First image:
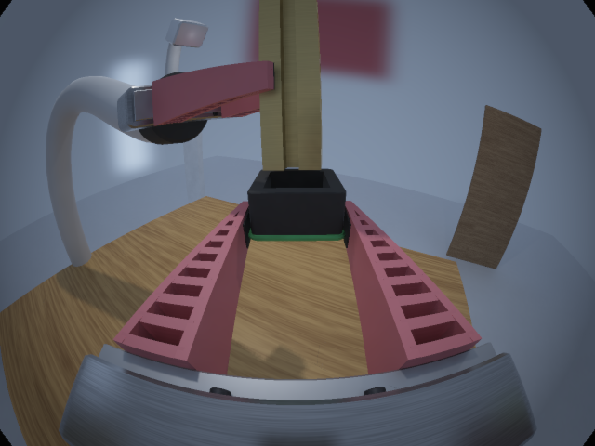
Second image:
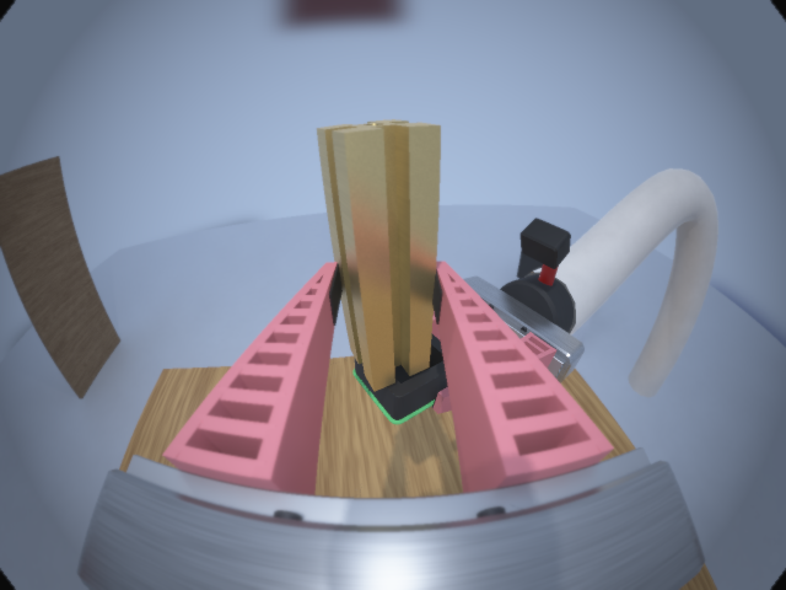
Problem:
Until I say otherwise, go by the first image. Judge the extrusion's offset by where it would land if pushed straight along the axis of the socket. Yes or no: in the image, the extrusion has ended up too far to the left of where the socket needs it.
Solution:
Yes
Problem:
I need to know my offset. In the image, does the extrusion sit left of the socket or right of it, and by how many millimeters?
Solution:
Left of it, 0.8 mm
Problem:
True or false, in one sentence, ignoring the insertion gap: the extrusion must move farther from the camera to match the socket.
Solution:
False, it must not move farther from the camera.
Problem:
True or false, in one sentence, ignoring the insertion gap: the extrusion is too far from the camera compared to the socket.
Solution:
True, it is too far from the camera.
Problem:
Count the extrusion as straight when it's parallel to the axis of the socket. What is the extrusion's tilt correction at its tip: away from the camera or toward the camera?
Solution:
The tip needs 5° away from the camera.
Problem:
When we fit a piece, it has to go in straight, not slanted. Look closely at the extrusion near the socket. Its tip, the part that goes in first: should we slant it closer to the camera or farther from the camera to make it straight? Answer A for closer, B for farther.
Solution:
B
